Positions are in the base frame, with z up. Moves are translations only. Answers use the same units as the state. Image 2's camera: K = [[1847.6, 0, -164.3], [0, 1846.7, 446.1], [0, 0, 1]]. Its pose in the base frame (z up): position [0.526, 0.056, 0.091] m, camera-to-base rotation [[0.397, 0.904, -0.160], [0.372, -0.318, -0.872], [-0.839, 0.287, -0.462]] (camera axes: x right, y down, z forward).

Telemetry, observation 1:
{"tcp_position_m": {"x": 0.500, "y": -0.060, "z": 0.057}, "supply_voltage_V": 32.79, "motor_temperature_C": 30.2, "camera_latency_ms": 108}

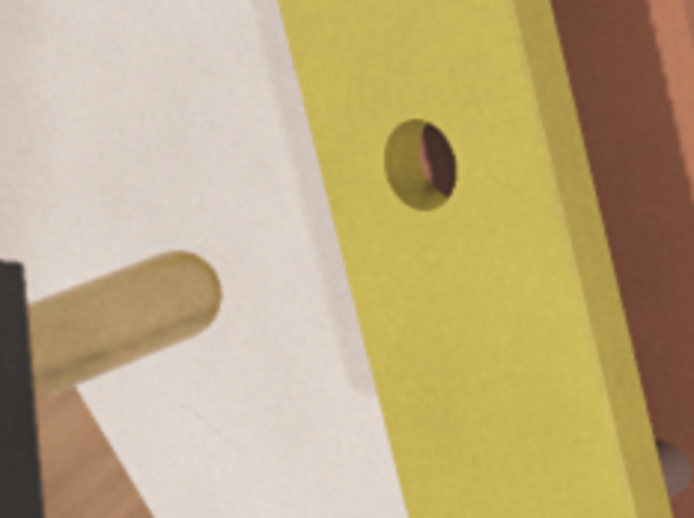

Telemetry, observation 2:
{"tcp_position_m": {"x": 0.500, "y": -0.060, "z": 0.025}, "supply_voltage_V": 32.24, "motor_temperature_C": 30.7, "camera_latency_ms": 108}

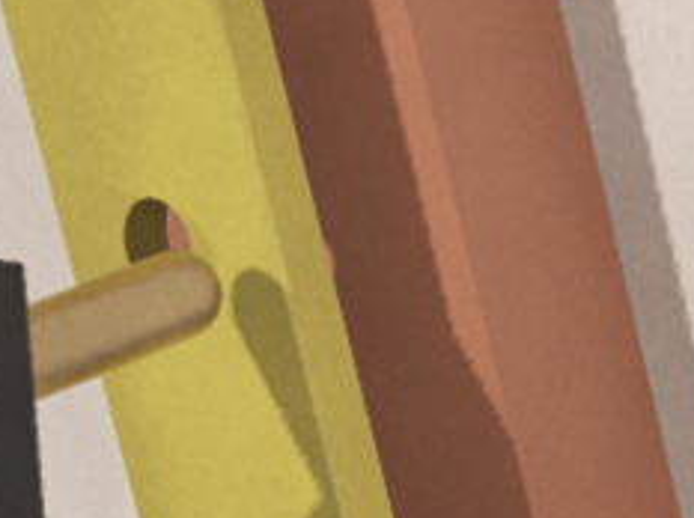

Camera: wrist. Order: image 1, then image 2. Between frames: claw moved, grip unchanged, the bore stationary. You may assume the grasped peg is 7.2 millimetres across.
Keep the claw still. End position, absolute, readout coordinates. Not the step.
{"x": 0.500, "y": -0.060, "z": 0.025}
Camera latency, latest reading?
108 ms
